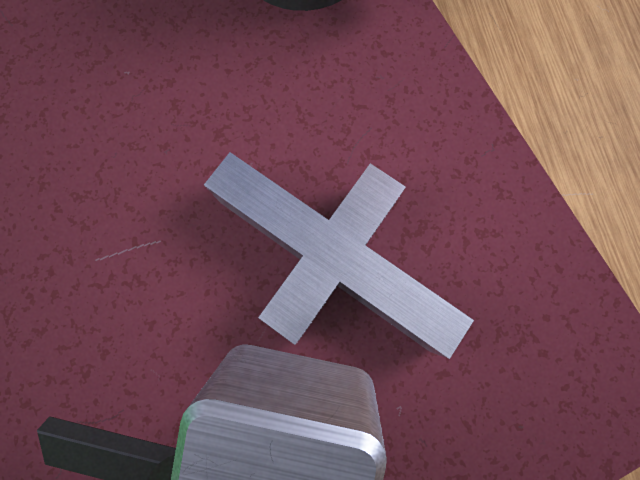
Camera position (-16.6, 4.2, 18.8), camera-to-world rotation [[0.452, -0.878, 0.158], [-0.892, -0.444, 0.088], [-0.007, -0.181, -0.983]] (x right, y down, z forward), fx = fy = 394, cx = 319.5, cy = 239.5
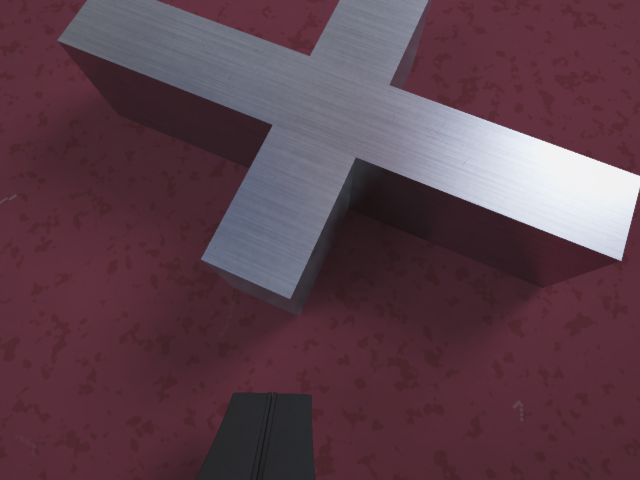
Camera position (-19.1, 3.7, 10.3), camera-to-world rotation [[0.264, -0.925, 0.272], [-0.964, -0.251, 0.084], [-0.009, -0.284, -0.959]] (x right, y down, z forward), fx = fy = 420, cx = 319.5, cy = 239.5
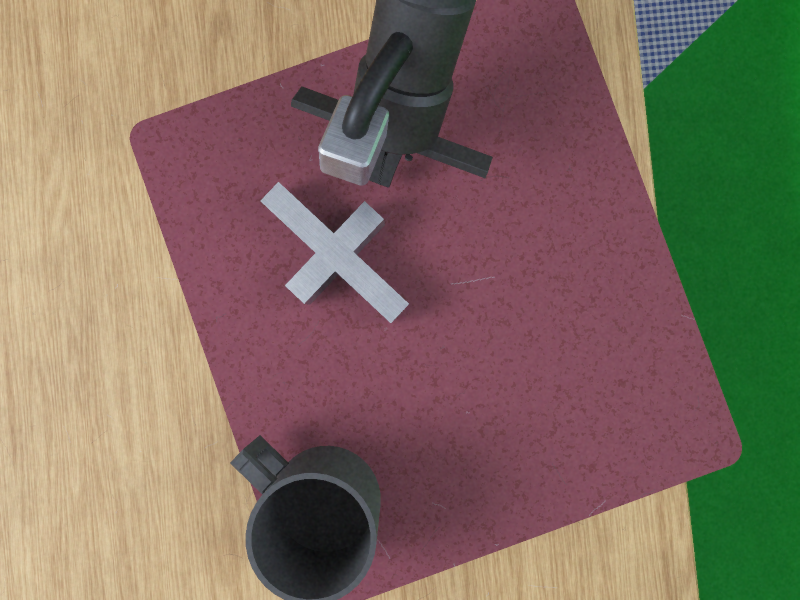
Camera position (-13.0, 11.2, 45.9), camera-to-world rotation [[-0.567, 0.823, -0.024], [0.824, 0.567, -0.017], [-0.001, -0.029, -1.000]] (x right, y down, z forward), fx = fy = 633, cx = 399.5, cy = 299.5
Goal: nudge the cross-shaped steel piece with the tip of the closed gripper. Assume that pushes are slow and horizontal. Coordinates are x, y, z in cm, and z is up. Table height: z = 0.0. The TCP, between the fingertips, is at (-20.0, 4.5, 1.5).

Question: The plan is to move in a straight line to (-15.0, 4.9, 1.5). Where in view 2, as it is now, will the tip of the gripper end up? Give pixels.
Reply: (323, 173)

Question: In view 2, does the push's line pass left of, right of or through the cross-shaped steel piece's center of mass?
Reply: Through it

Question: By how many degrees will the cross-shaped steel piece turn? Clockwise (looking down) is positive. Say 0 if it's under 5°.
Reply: 0

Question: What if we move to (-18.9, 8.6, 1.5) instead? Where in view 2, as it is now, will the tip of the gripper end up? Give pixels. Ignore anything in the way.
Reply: (105, 290)

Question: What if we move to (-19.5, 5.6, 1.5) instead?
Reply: (230, 360)

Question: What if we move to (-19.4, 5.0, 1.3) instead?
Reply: (261, 359)

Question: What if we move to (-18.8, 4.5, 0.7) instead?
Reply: (292, 342)
